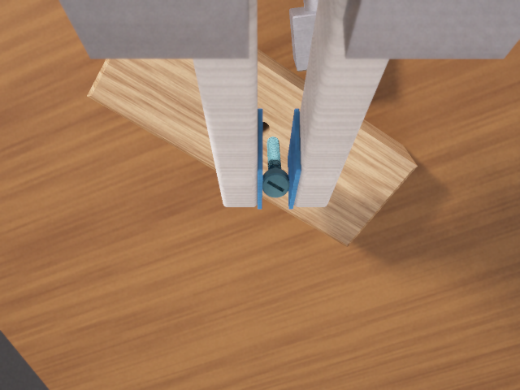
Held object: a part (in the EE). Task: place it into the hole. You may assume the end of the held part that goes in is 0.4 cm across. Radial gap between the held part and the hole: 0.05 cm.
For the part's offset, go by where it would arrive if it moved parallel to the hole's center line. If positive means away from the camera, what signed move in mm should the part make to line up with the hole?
-2.0 mm

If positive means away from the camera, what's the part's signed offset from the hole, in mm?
+2.0 mm

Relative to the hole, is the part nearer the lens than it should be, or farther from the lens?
Farther

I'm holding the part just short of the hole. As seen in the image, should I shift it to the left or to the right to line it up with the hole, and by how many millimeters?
To the left, 3.3 mm

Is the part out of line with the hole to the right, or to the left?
right

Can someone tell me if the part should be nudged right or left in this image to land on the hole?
It should be nudged left.

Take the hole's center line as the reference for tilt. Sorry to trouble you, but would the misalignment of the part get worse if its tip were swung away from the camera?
No

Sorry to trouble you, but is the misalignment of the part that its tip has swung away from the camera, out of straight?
No

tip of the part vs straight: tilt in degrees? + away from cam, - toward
-2°
